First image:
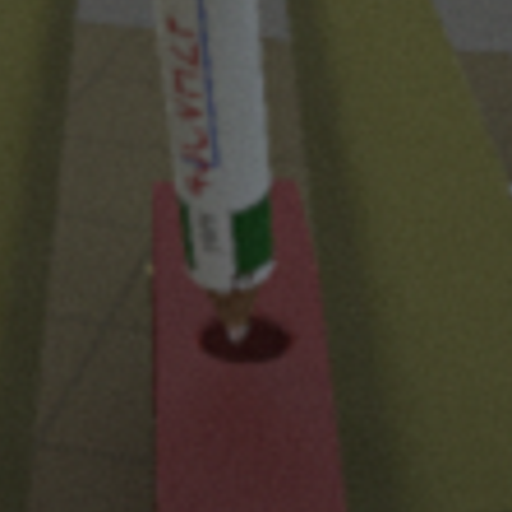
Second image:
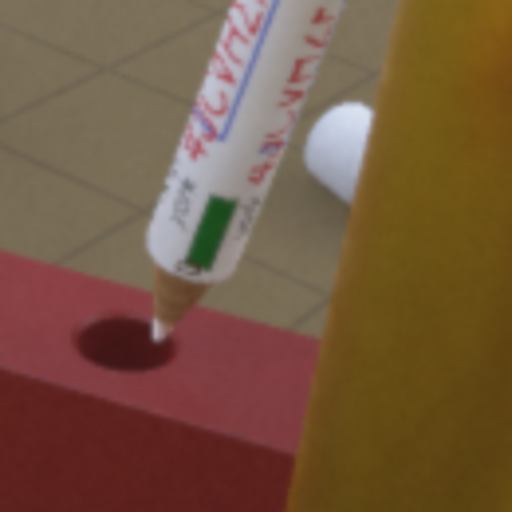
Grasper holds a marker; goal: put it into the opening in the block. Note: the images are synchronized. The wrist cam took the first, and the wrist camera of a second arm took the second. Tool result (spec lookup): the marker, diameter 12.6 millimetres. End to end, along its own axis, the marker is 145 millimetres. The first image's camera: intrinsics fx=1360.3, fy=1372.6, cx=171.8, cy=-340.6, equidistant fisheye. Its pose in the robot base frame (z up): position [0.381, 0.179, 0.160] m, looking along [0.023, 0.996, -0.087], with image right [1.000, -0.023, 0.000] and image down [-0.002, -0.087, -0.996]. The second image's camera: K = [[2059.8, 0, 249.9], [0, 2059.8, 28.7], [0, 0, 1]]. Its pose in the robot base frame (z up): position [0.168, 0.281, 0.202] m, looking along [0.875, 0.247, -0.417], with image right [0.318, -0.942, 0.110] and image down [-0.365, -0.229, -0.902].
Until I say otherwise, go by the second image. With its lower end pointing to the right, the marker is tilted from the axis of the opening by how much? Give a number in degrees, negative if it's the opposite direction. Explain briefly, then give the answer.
Lower end at [157, 337]
50 mm back along its center line: [268, 54]
If it were straight, that would be at [193, 6]
The difference has a component of 78.1 px to the right
At about 7.98 px/mm, that's 78.1 / 7.98 = 9.8 mm
Its upper end leans asin(9.8 / 50) = 11° that way, so its lower end points to the left
So: -11
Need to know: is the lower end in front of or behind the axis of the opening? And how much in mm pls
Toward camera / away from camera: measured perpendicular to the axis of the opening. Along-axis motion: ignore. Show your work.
The second image: lower end at [157, 337], opening at [126, 339]
The first image: lower end at [237, 338], opening at [245, 335]
Let g be the gap along the axis, d the offset away from the second image's camera, and s the offset to the right in the second image
s ≈ 4.2 mm
In the second image it looks 0.7 mm out along the axis: 0.83 g + 0.55 d = 0.7
In the first image it looks -1.1 mm across the axis (right is positive): 0.92 d + 0.39 s = -1.1
Solving: g = 2.8 mm, d = -3.0 mm
So: 3.0 mm in front
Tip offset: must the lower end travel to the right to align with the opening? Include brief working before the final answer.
Lower end at [157, 337], opening at [126, 339]
Gap along the axis ≈ 2.8 mm
Pushed straight in, it lands at [155, 354]
Its miss has a component of 30.6 px to the right
Scale that way ≈ 7.24 px/mm
Offset = 30.6 / 7.24 = 4.2 mm
So: no
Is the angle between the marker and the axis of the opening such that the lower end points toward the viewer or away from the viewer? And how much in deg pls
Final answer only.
10° away
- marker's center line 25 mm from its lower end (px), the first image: [226, 217]
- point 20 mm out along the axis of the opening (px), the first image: [248, 223]
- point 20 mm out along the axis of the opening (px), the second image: [139, 215]
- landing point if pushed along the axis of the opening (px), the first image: [237, 353]
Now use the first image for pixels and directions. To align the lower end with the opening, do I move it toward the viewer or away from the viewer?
away
